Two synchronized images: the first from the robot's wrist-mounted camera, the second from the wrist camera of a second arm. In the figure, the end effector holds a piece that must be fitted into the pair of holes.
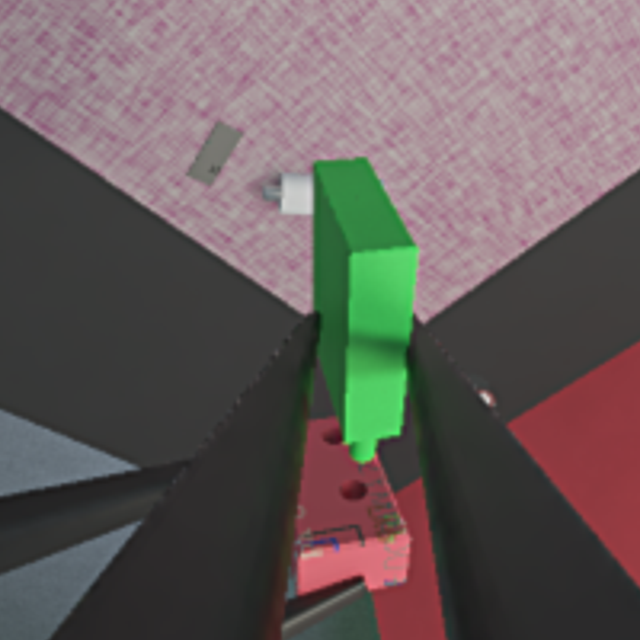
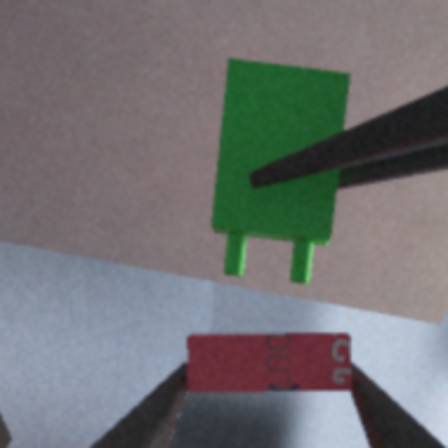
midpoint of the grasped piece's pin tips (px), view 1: [351, 420]
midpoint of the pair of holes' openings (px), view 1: [343, 461]
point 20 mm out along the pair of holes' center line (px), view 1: [346, 399]
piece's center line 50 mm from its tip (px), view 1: [358, 246]
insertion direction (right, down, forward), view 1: [-0.05, 0.87, 0.49]
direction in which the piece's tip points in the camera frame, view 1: [-0.04, 0.80, 0.60]
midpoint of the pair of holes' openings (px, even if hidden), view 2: [253, 333]
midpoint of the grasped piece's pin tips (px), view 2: [265, 279]
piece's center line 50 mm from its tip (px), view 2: [284, 110]
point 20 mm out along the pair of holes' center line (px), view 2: [253, 267]
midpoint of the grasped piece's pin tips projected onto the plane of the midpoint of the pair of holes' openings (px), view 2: [266, 333]
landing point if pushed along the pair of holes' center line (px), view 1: [348, 471]
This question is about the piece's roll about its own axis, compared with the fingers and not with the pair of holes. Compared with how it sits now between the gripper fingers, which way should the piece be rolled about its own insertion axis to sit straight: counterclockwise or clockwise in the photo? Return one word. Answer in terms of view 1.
clockwise
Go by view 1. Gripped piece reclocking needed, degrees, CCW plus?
-13.7°
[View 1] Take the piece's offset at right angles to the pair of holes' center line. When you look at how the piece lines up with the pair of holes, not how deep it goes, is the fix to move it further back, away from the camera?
Yes
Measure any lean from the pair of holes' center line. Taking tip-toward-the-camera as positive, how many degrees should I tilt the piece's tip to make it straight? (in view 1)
7.4 degrees
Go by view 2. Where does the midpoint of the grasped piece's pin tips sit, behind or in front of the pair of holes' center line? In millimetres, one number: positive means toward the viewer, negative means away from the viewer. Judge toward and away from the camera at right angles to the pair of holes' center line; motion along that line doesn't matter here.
0
